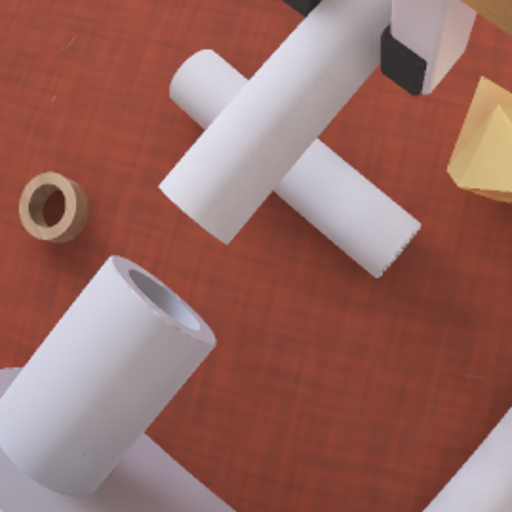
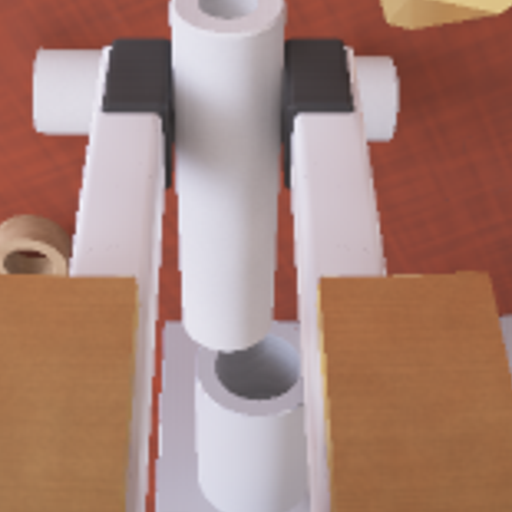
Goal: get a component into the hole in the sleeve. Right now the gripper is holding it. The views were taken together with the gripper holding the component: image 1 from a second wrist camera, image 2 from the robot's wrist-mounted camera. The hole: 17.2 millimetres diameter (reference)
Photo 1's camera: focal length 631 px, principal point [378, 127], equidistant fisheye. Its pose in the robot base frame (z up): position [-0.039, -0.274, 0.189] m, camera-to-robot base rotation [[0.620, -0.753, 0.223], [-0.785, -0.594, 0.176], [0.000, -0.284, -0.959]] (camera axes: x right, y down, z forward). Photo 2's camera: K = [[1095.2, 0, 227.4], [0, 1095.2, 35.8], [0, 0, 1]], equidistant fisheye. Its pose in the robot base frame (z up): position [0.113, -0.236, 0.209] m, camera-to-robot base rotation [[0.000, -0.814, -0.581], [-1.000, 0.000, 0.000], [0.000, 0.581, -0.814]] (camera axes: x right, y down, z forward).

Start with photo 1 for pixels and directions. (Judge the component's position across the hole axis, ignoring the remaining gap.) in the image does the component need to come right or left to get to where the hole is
right
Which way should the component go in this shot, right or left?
It should go right.
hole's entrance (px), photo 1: [164, 299]
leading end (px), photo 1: [193, 215]
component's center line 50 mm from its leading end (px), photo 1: [360, 21]
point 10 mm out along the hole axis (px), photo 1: [197, 258]
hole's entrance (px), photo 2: [258, 365]
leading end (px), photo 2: [227, 316]
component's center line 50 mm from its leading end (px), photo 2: [227, 112]
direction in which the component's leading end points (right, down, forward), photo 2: [0.00, 0.81, 0.58]
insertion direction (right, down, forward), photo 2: [0.00, 0.81, 0.58]
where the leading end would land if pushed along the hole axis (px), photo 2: [227, 366]
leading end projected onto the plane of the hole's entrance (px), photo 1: [141, 278]
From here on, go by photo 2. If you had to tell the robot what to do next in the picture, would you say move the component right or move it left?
I'd say move it right.
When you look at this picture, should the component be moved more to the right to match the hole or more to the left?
right
